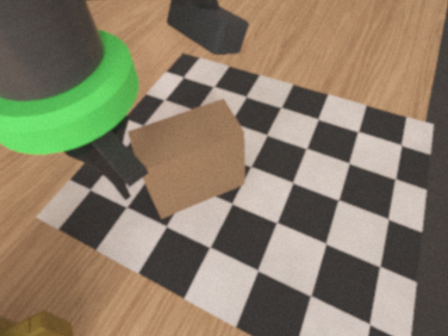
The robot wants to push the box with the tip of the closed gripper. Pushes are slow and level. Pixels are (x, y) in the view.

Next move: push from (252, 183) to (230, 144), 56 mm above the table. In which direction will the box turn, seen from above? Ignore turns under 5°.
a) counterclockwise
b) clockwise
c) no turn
a
